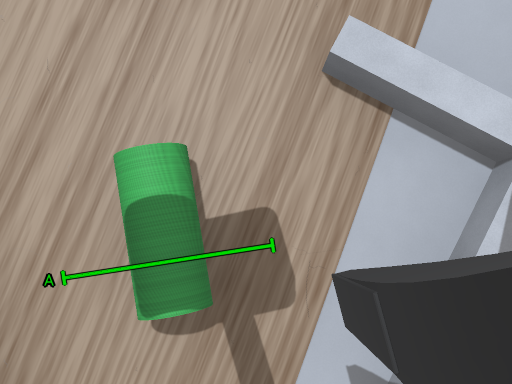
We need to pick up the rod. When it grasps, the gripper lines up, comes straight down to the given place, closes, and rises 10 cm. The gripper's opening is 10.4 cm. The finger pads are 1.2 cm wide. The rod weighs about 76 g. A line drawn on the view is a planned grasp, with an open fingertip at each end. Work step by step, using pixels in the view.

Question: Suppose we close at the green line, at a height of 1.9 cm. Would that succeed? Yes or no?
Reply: Open fingertips: (63, 277) and (272, 245)
Way in: clear.
The fingers overlap it by 1.8 cm from their tips.
Width at the pads: 3.6 cm
Once gripped, the pads press on it about 5° from head-on.
Weight: about 76 g
Center of mass: (163, 230), 1.6 cm horizontally from the middle of where it's gripped
The pads can hold that.
Answer: Yes
